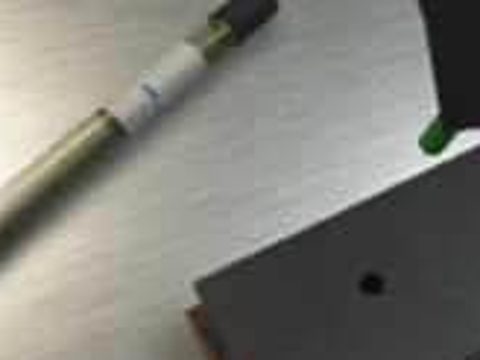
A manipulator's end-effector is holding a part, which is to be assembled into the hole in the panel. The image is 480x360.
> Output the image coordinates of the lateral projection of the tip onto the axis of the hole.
x=430, y=148
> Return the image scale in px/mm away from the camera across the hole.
4.6
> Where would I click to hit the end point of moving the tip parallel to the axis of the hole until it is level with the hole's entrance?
x=372, y=281
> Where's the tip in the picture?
x=431, y=145
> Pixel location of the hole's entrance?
x=371, y=283
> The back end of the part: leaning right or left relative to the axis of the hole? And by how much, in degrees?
Unclear from this view: probably between 3° left and 31° right. I'd look again from closer, or from another side.
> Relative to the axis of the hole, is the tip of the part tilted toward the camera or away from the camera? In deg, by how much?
Can't tell exactly from this view: probably between 27° toward and 8° away. A closer look or another angle would help.
